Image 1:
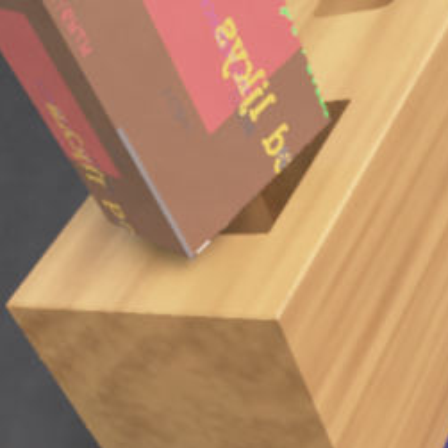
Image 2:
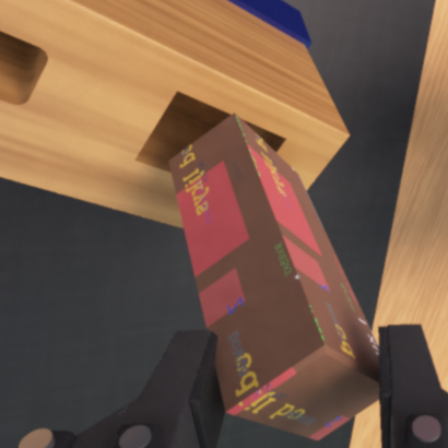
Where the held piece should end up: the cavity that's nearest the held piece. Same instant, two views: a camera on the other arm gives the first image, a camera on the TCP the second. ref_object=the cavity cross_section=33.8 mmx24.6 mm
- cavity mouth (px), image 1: x=246, y=166
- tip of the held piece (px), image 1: x=218, y=177
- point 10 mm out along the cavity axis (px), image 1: x=224, y=114
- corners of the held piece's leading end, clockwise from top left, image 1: x=118, y=223, x=239, y=105, x=324, y=128, x=193, y=258
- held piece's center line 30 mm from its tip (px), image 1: x=135, y=13
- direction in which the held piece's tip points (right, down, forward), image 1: [0.44, 0.57, 0.70]
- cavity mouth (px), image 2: x=213, y=149
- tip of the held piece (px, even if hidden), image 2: x=237, y=165
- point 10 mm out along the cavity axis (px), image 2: x=217, y=170
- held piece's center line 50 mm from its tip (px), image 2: x=285, y=302
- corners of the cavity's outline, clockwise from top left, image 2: x=177, y=90, x=286, y=138, x=243, y=197, x=134, y=160
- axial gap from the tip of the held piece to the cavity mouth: 3.5 mm
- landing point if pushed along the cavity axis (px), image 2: x=235, y=158
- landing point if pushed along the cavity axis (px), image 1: x=225, y=195
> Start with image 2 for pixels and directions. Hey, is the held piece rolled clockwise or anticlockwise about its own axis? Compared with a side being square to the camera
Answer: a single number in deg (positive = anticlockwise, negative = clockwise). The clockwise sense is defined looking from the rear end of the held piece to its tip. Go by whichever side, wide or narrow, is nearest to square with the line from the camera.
23
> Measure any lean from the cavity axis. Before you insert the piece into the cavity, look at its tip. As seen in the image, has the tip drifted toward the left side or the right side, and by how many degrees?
The left side, 4 degrees
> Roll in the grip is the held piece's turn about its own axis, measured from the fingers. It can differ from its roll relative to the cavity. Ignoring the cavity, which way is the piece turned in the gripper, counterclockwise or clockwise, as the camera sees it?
It's turned counterclockwise in the gripper.
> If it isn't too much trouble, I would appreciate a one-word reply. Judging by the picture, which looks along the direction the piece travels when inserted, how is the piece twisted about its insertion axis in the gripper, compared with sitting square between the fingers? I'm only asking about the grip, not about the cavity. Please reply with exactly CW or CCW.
CCW
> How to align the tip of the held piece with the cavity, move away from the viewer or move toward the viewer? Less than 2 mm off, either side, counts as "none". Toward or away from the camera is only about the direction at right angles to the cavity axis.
toward
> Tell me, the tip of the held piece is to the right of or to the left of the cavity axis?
right
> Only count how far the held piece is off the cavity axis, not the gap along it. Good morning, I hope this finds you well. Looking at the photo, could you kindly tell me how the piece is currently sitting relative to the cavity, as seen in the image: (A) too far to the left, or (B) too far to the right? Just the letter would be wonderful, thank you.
B
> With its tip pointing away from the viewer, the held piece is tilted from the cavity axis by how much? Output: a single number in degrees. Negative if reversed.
-3
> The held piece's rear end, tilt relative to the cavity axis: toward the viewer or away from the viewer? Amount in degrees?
away, 3°
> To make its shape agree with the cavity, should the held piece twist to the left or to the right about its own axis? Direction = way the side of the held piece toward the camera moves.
left
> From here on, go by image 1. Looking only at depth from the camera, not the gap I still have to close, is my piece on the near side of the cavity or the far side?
It's on the near side.
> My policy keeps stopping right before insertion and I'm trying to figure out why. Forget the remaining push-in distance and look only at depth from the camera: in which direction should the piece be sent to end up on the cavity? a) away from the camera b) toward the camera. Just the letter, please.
a
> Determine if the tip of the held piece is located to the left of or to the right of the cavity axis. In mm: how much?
left, 4.8 mm
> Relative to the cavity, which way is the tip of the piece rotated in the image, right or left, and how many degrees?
Right, 3 degrees
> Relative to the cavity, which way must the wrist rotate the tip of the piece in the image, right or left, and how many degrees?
Left, 3 degrees
